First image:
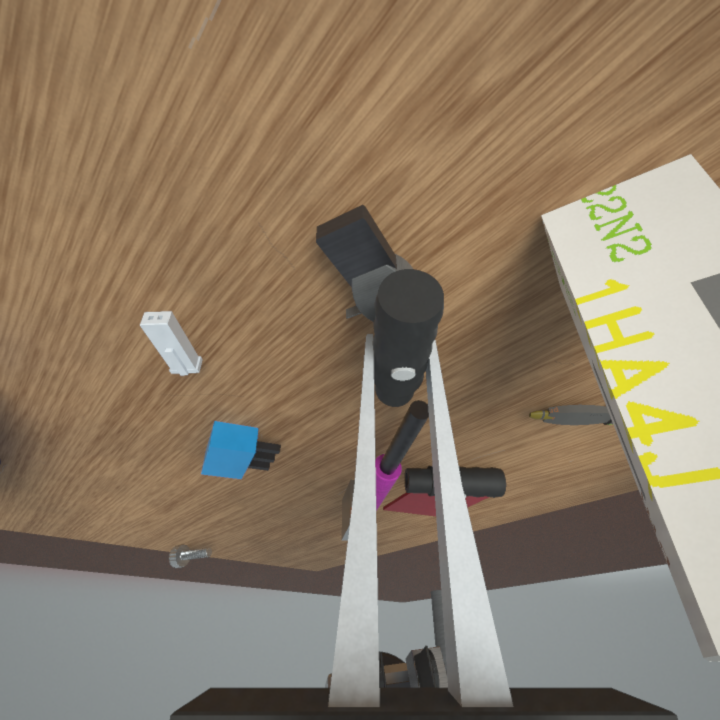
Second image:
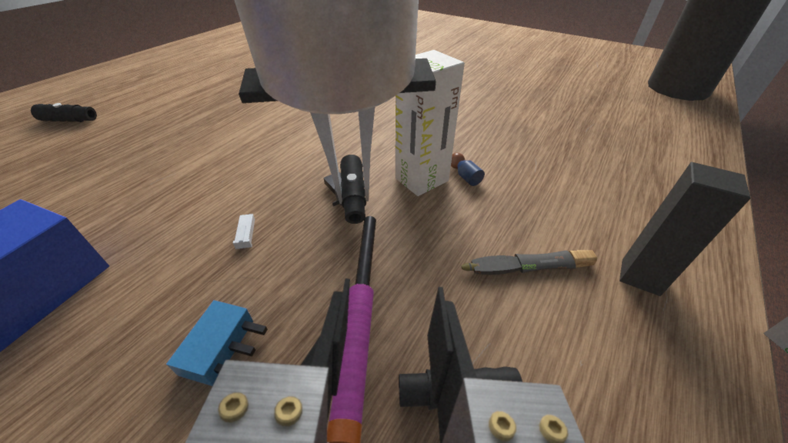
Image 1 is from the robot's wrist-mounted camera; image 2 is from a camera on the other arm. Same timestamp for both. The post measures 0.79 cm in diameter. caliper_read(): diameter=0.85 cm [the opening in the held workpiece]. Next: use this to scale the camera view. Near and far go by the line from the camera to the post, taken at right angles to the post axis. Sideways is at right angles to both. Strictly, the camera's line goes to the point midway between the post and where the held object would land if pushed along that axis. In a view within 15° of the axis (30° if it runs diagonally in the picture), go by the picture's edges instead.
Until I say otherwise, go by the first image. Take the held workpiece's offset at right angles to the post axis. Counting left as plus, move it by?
-11.4 mm

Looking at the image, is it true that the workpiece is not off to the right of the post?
Yes

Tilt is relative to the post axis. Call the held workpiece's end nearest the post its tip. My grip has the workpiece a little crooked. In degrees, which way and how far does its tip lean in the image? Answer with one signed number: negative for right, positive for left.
-4.9°

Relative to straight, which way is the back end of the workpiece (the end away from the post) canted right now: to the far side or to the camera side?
Camera side

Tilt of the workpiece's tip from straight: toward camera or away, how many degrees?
Away, 11.1°

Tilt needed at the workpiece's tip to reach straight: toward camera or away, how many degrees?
Toward, 11.1°
